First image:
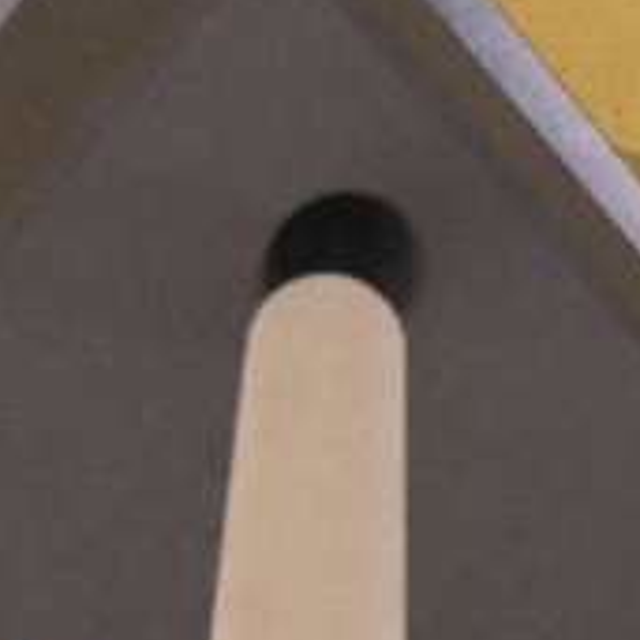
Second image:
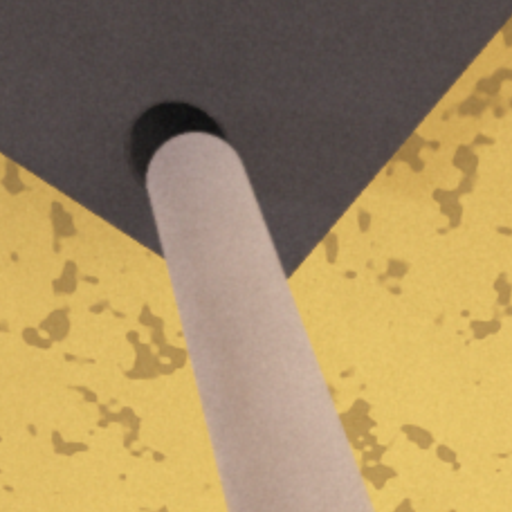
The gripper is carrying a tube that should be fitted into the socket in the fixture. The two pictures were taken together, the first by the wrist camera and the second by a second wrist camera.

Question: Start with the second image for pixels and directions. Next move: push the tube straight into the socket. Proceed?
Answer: Not yet. Tilt the tube's rear end 9 degrees left and 3 degrees farther from the camera, pivoting on its leading end. Move the tube 2.0 mm left and 1.5 mm farther from the camera. Then slide it straight in.
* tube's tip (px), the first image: [325, 353]
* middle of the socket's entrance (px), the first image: [342, 278]
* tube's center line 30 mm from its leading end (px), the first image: [309, 616]
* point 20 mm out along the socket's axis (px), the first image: [389, 421]
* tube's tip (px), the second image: [196, 182]
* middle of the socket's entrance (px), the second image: [178, 153]
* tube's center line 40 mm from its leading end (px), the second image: [268, 409]
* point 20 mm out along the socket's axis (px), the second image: [173, 250]
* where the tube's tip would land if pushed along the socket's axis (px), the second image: [198, 142]
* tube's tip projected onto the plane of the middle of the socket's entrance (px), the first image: [308, 294]
